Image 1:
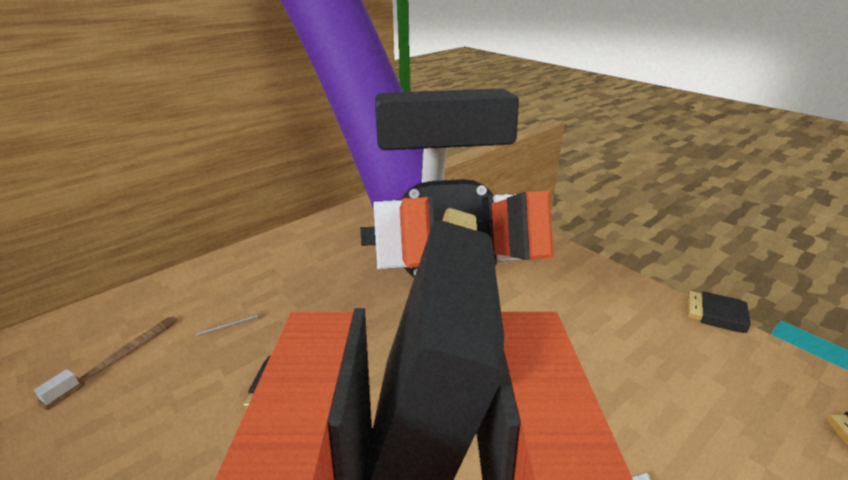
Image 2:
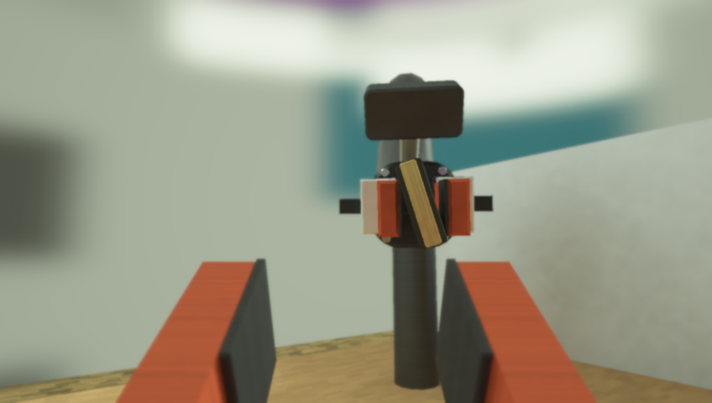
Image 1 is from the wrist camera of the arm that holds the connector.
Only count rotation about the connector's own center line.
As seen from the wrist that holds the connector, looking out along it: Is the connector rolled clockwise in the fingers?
yes
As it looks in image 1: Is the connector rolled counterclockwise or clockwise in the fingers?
clockwise
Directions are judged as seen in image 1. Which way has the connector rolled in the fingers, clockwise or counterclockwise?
clockwise
